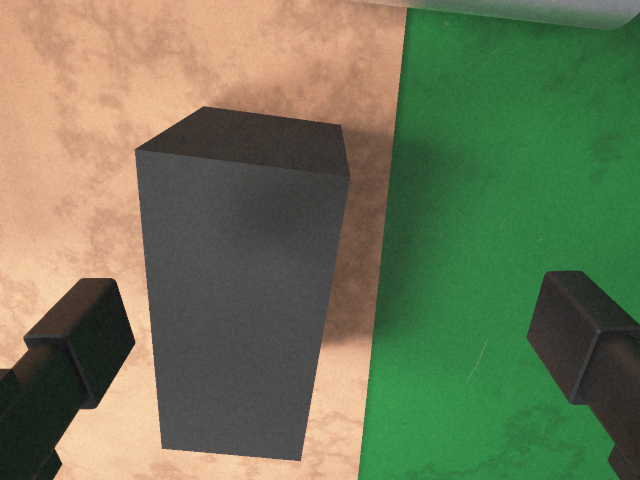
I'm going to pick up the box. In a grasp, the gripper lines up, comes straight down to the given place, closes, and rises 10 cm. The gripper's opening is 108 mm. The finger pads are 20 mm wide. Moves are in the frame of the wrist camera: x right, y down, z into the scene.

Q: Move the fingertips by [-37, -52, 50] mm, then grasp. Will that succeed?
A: Yes

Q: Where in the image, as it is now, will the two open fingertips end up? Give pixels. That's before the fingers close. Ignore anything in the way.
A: [93, 156] and [368, 150]

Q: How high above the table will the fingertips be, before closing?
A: 53 mm

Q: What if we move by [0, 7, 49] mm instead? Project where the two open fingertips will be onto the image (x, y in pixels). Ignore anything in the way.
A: [188, 306] and [465, 302]

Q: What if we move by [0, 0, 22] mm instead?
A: [160, 299] and [496, 295]

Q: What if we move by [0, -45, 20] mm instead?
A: [158, 160] and [498, 153]

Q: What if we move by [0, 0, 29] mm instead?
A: [169, 296] and [486, 291]
